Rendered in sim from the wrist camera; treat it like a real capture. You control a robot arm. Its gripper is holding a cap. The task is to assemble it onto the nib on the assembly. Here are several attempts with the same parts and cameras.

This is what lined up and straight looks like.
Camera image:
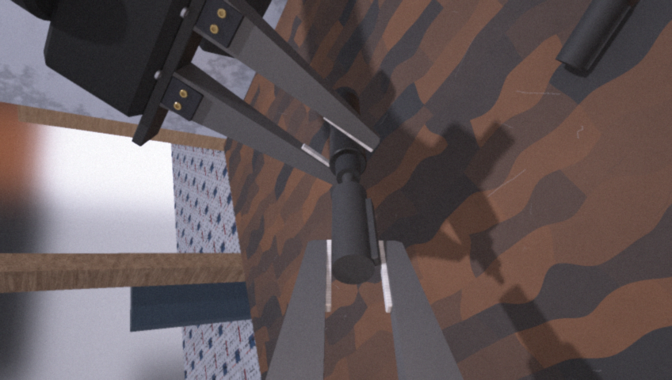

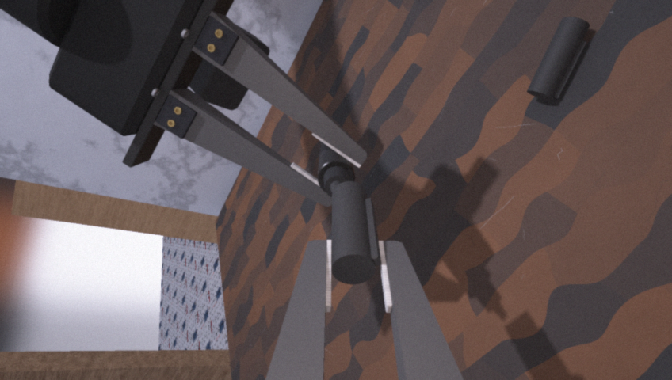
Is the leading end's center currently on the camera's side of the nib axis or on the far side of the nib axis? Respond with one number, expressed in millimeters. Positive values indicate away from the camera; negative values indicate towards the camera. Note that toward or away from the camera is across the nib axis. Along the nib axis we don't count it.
0.0

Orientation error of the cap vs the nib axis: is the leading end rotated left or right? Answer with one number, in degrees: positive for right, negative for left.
3

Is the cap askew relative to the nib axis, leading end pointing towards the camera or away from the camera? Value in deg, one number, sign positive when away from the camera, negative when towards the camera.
-14

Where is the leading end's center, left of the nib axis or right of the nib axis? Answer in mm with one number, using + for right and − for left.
5.6

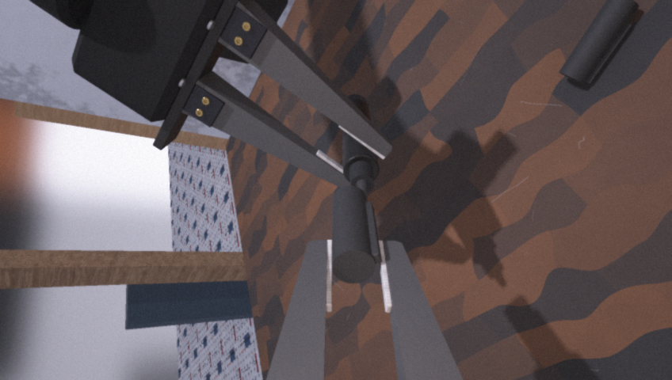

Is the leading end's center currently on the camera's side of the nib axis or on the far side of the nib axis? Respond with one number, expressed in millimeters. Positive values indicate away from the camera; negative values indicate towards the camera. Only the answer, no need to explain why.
-5.5

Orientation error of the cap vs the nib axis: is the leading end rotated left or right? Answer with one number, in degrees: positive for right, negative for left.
0

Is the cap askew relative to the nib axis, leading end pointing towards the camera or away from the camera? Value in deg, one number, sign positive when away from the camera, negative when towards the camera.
5

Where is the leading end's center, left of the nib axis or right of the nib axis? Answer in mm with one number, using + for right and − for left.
-6.8

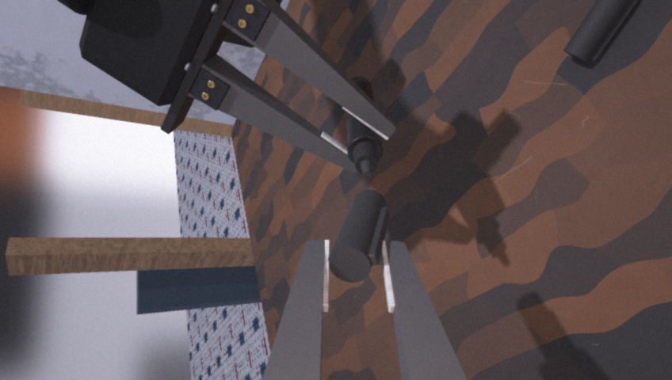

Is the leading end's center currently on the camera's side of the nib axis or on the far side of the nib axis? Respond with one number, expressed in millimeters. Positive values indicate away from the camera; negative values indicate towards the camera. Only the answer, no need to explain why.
2.1

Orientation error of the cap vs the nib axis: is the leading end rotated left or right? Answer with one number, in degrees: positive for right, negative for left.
12

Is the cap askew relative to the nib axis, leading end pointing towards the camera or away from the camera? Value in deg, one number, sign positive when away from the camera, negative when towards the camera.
12

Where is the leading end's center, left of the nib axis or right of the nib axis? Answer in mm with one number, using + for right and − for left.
-0.4

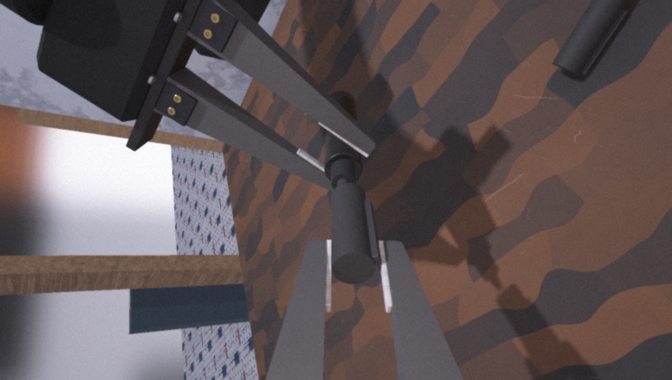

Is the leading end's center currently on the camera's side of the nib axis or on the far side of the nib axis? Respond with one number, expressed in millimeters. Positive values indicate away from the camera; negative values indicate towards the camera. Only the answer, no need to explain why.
-0.3

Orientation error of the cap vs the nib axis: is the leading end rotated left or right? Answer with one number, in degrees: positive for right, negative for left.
-1

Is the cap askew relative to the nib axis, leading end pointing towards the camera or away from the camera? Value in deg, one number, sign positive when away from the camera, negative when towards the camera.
1

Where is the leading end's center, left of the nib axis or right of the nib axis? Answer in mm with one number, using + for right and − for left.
2.0

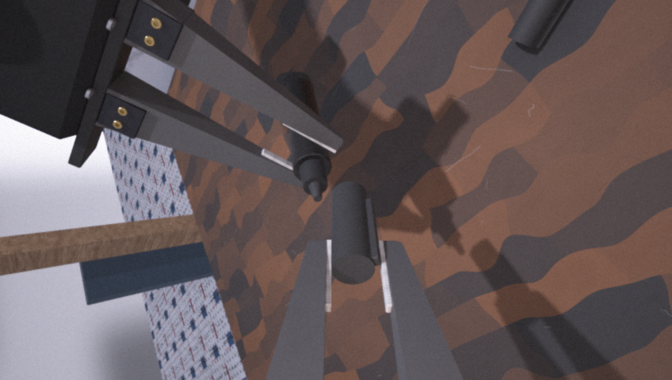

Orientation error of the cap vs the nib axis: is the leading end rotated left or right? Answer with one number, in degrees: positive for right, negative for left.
8

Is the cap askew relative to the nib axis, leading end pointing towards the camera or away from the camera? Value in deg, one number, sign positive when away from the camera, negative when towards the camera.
10

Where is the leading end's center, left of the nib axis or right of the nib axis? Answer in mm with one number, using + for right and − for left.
14.8

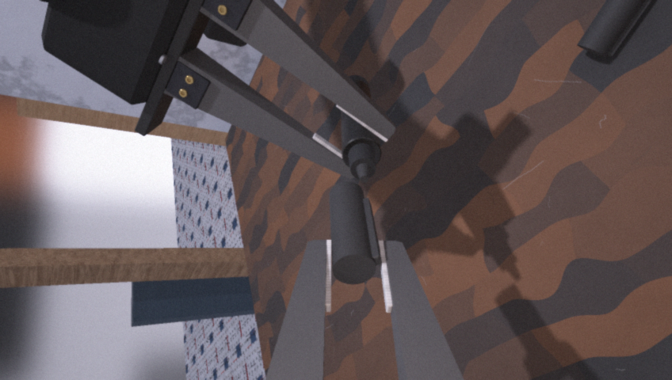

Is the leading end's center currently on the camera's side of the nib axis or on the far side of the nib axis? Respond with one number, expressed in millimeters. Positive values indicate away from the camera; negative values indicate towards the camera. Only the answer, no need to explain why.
7.8

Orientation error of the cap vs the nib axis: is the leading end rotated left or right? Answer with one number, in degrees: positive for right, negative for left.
-2

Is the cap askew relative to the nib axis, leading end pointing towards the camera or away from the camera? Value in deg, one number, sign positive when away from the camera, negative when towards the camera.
1

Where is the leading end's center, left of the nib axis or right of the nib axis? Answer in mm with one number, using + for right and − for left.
-8.8

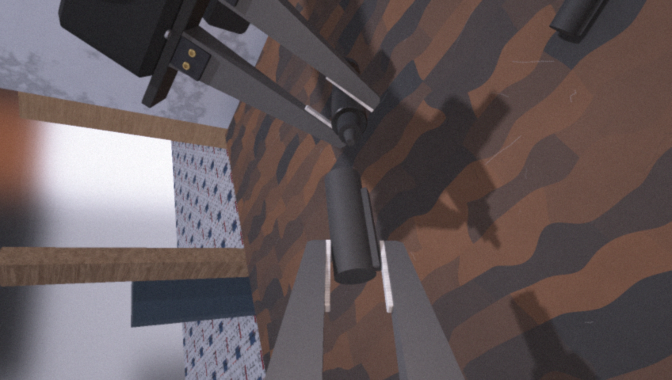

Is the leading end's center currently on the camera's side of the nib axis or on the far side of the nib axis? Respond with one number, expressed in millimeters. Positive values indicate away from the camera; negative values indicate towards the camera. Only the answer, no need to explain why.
2.6

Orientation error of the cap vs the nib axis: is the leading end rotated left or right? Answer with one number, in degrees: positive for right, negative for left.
-4

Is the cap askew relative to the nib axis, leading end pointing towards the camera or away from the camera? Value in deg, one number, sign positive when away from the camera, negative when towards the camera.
-20

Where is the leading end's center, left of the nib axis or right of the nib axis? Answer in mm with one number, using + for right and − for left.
-4.7
